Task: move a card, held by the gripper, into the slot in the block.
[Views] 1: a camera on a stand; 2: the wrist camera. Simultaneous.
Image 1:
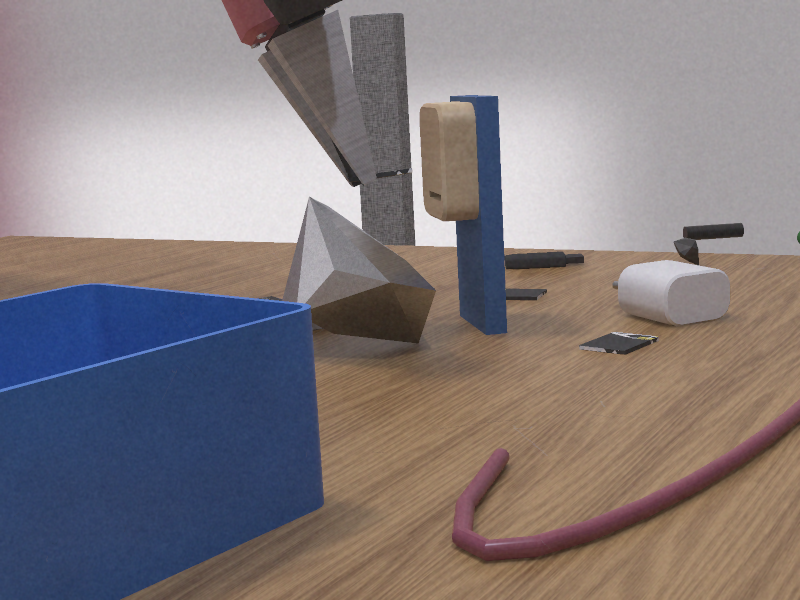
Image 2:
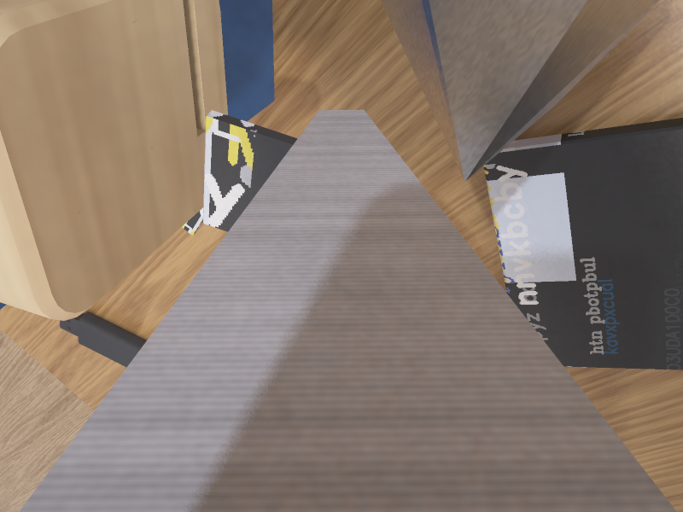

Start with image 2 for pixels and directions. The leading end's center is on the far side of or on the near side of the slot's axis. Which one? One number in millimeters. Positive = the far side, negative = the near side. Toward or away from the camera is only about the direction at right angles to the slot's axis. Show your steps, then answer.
Image 2: leading end at (206, 170), slot at (195, 70)
Image 1: leading end at (412, 170), slot at (435, 196)
Let g be the gap along the axis, d the offset away from image 2's camera, and s the offset downward in image 2
s ≈ 17.2 mm
In image 2 it looks 3.6 mm out along the axis: 0.85 g + 0.52 d - 0.04 s = 3.6
In image 1 it looks -13.7 mm across the axis (down is positive): 0.84 d - 0.54 s = -13.7
Solving: g = 8.3 mm, d = -5.3 mm
Answer: -5.3

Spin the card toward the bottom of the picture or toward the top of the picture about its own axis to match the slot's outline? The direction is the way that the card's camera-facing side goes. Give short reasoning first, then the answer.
Across its leading end, its midline runs from (205, 219) to (208, 112)
Matched to the slot, that would run from (201, 223) to (211, 109)
So it's rolled about 6° toward the bottom of the picture
Answer: up

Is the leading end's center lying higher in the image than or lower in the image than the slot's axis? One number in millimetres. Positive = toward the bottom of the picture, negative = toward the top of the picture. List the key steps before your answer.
Leading end at (206, 170), slot at (195, 70)
Gap along the axis ≈ 8.4 mm
Pushed straight in, it lands at (166, 161)
Its miss has a component of 95.0 px toward the bottom of the picture
Scale that way ≈ 5.53 px/mm
Offset = 95.0 / 5.53 = 17.2 mm
Answer: 17.2

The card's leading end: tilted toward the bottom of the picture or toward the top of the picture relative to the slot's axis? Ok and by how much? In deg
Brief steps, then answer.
Leading end at (206, 170)
10 mm back along its center line: (258, 188)
If it were straight, that would be at (256, 182)
The difference has a component of 6.7 px toward the bottom of the picture
At about 5.69 px/mm, that's 6.7 / 5.69 = 1.2 mm
Its rear end leans asin(1.2 / 10) = 7° that way, so its leading end points toward the top of the picture
Answer: 7 deg up

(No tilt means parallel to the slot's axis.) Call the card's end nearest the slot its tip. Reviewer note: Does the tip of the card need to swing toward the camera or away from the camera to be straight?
The tip needs to swing 10° away from the camera.

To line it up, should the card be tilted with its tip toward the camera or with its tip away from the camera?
Tilt it 10° with its tip away from the camera.
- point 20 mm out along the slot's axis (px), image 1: (395, 199)
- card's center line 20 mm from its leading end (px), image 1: (372, 176)
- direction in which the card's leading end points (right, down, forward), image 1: [0.99, -0.15, -0.01]
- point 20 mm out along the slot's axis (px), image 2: (294, 88)
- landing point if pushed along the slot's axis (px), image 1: (428, 169)

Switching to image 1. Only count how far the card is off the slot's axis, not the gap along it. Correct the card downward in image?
Yes

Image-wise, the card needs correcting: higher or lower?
Lower
